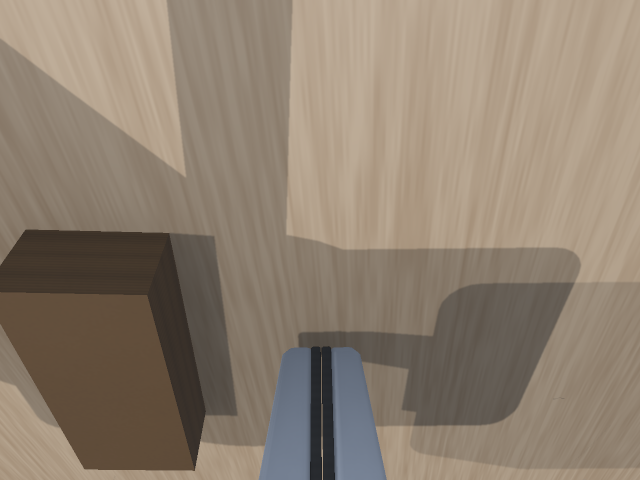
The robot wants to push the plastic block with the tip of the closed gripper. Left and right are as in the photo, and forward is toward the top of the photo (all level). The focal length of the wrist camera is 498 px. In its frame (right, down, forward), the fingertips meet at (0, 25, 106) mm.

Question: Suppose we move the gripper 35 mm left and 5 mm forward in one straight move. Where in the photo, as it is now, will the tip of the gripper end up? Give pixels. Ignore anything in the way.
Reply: (149, 341)

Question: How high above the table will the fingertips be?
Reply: 4 mm

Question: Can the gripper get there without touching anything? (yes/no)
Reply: no

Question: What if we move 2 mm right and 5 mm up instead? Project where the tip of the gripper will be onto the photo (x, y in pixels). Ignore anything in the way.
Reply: (331, 374)

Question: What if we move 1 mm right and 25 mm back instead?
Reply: (326, 417)
